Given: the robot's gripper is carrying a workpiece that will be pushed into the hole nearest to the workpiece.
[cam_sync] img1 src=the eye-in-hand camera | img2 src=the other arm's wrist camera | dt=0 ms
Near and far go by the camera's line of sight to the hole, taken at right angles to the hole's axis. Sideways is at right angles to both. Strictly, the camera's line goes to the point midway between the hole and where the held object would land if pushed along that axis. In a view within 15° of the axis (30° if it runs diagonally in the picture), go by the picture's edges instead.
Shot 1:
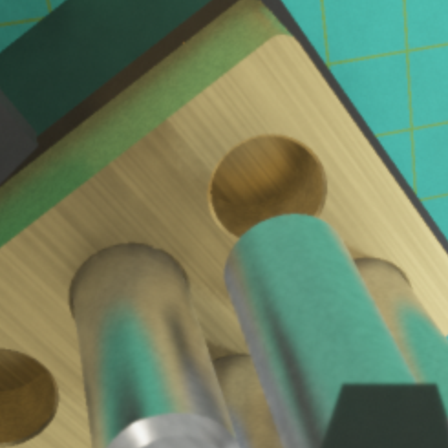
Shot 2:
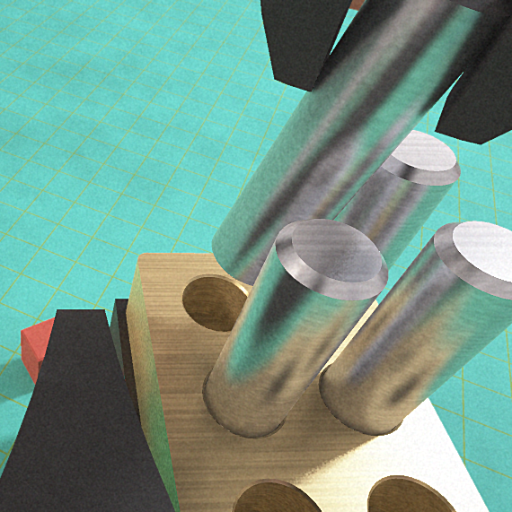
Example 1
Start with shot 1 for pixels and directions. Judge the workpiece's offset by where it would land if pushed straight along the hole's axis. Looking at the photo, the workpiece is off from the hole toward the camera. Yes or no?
No

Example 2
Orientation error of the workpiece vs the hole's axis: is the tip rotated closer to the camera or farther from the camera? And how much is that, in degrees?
Closer, 9°

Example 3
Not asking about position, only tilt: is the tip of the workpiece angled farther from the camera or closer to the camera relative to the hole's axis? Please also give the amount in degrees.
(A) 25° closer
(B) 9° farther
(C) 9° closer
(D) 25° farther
C
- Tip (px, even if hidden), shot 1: (282, 259)
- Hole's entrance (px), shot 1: (268, 192)
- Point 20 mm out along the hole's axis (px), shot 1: (297, 244)
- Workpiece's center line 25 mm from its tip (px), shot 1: (330, 369)
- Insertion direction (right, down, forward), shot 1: [-0.31, -0.51, 0.80]
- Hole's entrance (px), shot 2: (217, 301)
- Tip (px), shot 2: (244, 260)
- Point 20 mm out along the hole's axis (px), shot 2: (238, 250)
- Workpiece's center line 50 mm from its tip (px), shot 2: (383, 76)
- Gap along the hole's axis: 20 mm
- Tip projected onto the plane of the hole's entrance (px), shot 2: (222, 311)
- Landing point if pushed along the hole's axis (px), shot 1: (255, 207)
